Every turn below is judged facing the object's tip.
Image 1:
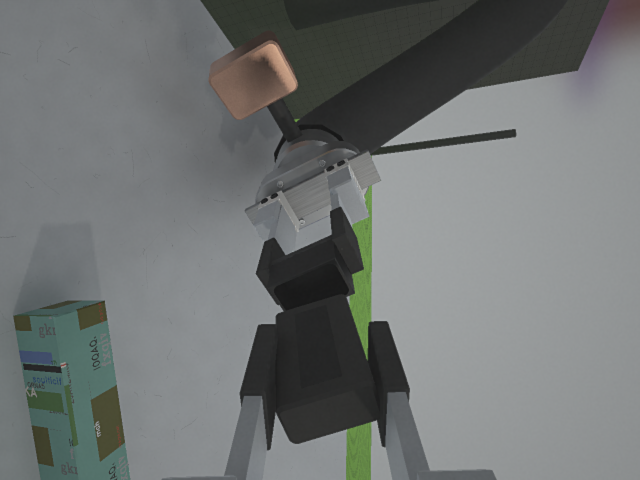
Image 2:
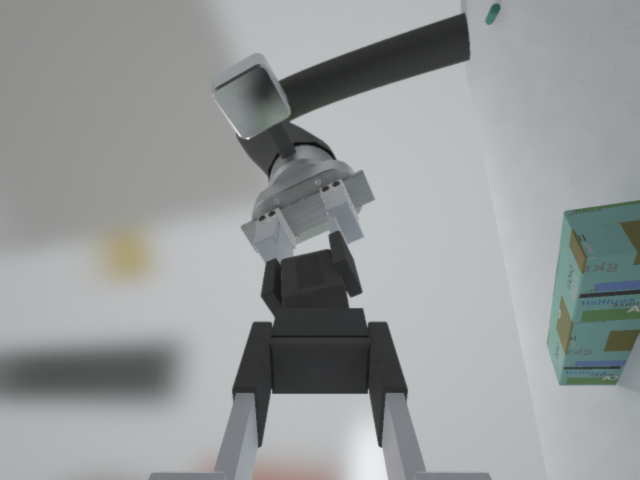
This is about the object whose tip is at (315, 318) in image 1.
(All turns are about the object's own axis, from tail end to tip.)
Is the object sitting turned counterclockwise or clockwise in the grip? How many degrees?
14° clockwise
